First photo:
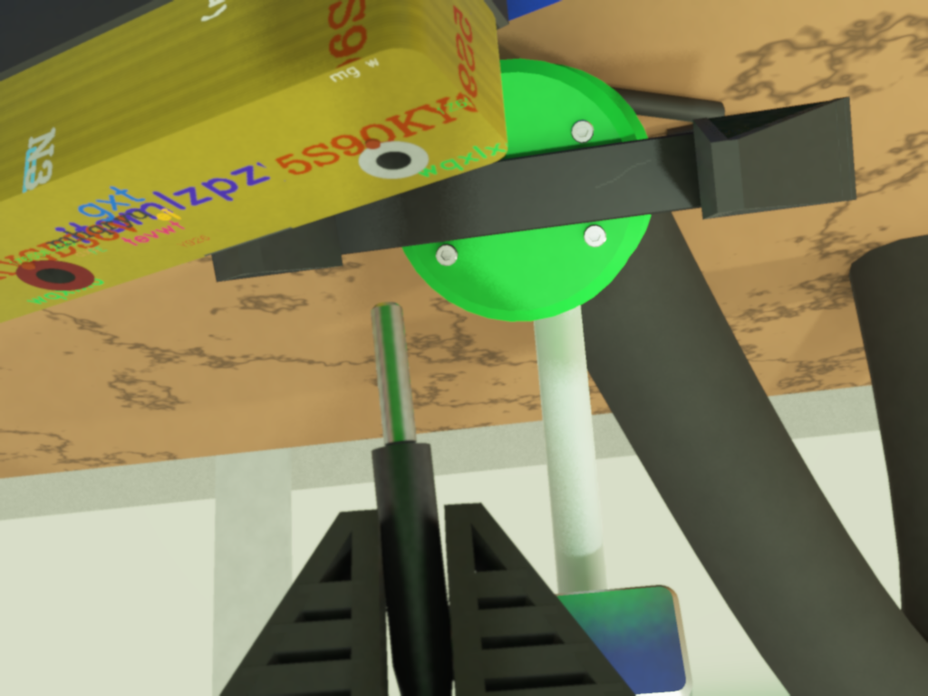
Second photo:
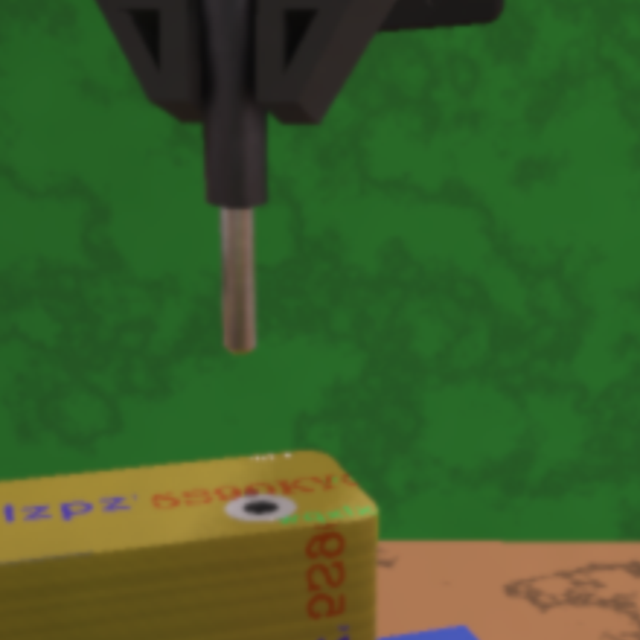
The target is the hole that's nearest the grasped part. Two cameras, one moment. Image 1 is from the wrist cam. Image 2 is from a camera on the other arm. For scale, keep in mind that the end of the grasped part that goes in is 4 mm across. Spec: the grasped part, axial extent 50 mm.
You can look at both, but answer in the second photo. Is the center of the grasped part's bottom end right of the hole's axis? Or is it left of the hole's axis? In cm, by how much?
left, 0.18 cm

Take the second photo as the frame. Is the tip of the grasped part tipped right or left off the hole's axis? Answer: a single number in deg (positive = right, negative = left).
-1

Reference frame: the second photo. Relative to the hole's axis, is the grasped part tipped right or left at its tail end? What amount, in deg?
right, 1°

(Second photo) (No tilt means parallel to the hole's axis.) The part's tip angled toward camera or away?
away

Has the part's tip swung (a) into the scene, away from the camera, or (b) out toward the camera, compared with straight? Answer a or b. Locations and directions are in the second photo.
a

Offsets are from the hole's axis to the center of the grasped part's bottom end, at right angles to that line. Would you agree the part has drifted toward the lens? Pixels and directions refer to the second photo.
No

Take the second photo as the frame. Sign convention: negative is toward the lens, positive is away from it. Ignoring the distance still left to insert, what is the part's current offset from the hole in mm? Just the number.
0.7
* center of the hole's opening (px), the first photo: (393,160)
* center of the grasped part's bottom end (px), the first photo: (386,305)
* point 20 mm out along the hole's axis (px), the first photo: (401,299)
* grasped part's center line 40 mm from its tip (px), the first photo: (420,637)
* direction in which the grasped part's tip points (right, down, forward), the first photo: [-0.12, -0.97, 0.23]
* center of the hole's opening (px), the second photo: (260,507)
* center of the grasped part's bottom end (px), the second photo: (240,349)
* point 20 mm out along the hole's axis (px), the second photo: (255,356)
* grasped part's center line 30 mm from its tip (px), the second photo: (234,88)
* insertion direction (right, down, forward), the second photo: [0.00, 0.91, 0.41]
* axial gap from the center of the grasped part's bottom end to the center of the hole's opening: 2.07 cm
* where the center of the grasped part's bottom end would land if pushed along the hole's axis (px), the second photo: (246,506)
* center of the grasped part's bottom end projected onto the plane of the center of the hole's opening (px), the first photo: (379,160)

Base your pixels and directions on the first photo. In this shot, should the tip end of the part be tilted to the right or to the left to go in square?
It should be tilted to the right.
